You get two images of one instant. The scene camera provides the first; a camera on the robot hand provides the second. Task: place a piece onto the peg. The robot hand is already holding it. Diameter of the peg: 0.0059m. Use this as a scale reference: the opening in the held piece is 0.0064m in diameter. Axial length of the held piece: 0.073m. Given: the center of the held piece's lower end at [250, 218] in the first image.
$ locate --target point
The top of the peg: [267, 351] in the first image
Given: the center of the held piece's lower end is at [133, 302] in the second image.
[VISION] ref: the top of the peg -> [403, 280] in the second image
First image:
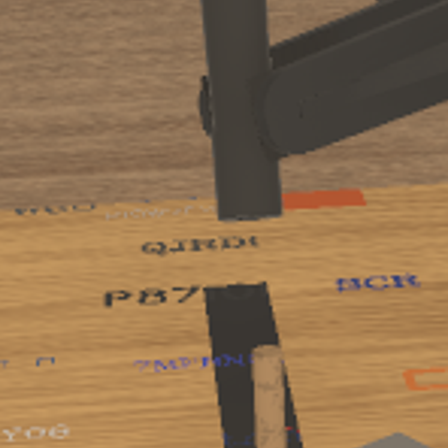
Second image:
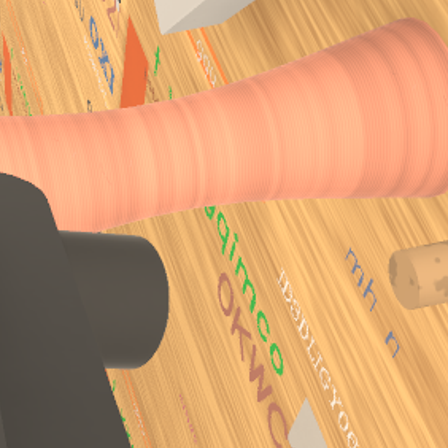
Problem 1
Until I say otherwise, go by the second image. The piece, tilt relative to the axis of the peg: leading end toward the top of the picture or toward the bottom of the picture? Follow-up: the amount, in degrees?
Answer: 11 deg down
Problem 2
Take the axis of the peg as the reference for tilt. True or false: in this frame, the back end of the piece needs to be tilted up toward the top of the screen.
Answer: False
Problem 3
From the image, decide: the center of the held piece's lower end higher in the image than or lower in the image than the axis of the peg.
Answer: higher
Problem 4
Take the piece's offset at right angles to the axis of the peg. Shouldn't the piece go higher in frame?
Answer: No
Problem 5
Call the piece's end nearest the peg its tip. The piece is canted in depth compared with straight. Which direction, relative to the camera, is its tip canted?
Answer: Away from the camera
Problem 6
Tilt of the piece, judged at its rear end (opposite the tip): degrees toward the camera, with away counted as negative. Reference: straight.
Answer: 21°
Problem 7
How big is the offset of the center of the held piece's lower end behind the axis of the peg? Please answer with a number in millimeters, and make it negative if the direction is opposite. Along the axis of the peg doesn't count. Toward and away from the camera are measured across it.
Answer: -2
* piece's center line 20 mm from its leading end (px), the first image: [242, 115]
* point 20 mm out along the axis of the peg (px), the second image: [205, 320]
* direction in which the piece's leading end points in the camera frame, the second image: [0.93, 0.05, 0.37]
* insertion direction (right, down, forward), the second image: [0.98, -0.19, 0.04]
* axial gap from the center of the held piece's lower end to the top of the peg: 27 mm
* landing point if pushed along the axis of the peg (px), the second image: [403, 247]
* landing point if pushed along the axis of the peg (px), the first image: [256, 346]
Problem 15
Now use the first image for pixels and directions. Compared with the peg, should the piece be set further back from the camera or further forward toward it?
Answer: Further forward
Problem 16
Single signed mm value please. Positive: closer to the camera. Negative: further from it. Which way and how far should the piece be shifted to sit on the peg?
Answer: 3
